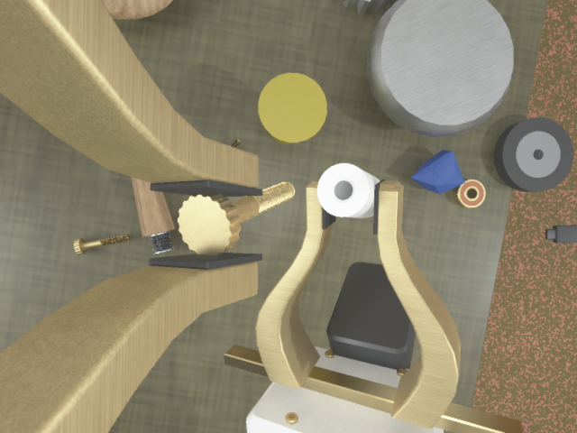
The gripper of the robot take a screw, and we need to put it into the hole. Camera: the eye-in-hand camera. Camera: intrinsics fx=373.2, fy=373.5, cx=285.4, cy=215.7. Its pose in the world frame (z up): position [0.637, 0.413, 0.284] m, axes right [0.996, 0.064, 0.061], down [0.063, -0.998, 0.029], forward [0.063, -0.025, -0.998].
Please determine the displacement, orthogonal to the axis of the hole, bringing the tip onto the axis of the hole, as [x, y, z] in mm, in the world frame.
[6.4, 2.8, 3.5]
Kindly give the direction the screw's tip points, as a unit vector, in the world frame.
[0.46, 0.24, -0.85]
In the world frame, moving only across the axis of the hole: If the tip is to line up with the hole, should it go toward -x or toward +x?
+x
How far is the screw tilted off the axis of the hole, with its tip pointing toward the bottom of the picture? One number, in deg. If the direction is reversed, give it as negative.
-15
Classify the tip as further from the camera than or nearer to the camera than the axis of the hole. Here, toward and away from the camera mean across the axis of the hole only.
further
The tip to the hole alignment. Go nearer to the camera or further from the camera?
nearer
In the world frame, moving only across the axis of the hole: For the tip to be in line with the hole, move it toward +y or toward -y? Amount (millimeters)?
+y, 3 mm
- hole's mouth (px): (342, 190)
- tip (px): (286, 190)
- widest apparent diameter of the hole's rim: 20 px
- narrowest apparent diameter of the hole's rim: 19 px
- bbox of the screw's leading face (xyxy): [278, 182, 295, 199]
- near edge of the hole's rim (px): (351, 192)
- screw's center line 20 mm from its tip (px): (249, 206)
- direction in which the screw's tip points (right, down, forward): [0.42, -0.24, 0.87]
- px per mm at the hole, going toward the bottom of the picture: 3.1
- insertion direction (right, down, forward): [0.43, 0.02, 0.90]
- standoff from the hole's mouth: 27 mm
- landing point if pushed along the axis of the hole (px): (320, 197)
